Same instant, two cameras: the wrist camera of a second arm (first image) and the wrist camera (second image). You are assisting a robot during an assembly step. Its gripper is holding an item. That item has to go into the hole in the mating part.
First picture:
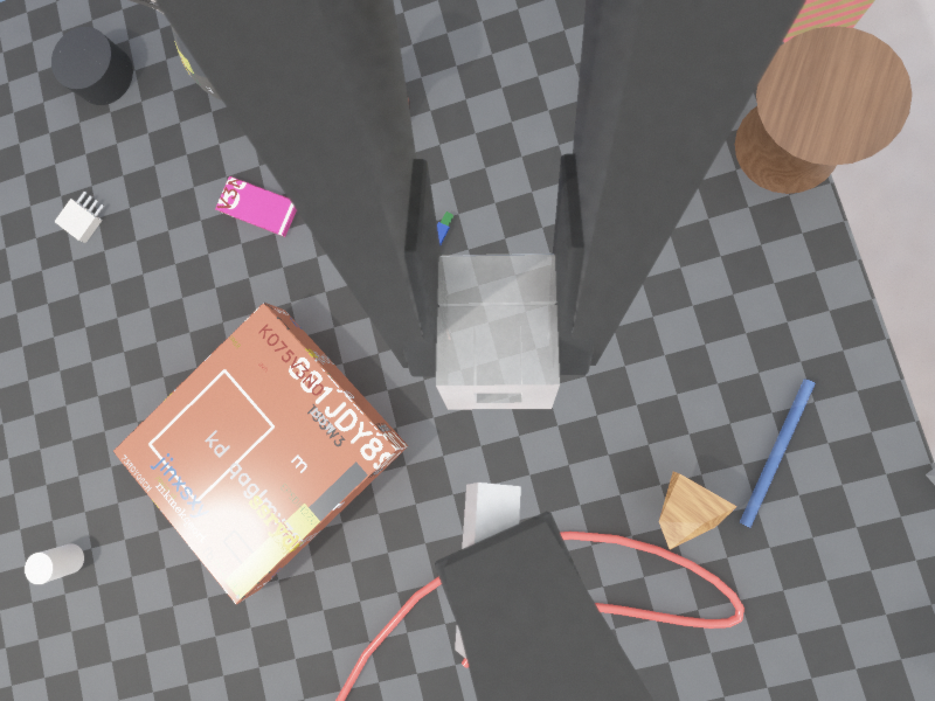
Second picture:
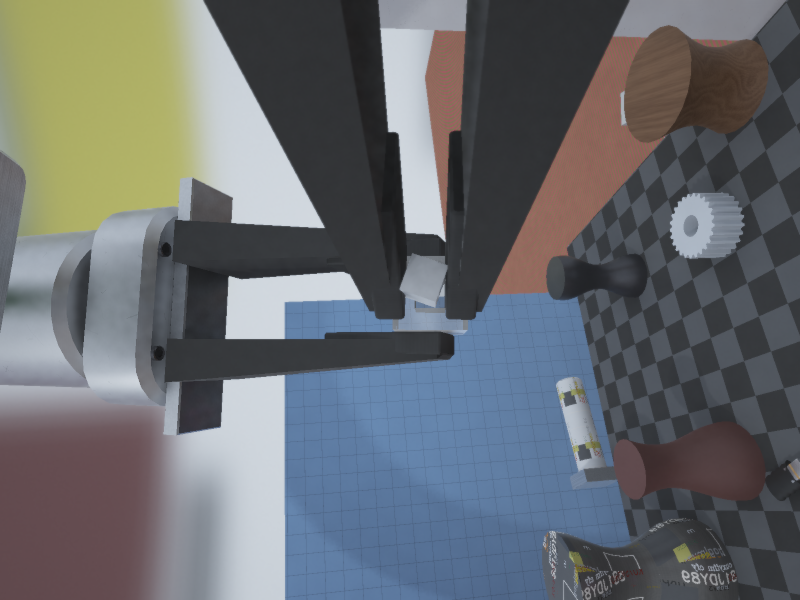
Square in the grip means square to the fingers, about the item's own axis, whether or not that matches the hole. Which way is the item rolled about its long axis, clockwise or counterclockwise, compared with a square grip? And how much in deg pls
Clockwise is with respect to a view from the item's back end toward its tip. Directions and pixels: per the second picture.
19 degrees clockwise

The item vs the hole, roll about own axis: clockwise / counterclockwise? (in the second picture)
Clockwise

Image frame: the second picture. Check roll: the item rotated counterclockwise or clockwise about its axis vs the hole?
Clockwise

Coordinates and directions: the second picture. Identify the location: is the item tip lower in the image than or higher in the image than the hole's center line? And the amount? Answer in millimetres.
1.1 mm lower

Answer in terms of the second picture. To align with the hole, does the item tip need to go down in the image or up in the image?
Up

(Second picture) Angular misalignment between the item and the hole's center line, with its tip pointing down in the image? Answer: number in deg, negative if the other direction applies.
-4
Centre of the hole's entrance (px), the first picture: [498, 398]
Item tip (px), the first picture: [493, 485]
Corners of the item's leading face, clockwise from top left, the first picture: [466, 484], [478, 482], [520, 486], [506, 488]
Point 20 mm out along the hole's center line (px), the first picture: [499, 512]
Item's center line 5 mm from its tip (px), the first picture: [491, 515]
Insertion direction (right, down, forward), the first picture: [0.01, -0.96, 0.28]
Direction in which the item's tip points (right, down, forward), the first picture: [0.07, -0.96, 0.28]
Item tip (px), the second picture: [425, 288]
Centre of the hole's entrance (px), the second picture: [430, 292]
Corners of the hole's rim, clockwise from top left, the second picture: [414, 277], [445, 277], [445, 308], [414, 308]
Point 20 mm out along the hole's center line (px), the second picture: [429, 281]
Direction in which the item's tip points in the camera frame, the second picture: [0.06, 0.06, 1.00]
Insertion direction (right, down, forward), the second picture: [0.06, 0.12, 0.99]
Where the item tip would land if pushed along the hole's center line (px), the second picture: [426, 296]
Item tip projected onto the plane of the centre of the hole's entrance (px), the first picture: [492, 397]

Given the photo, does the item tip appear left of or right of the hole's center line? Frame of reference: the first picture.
Left
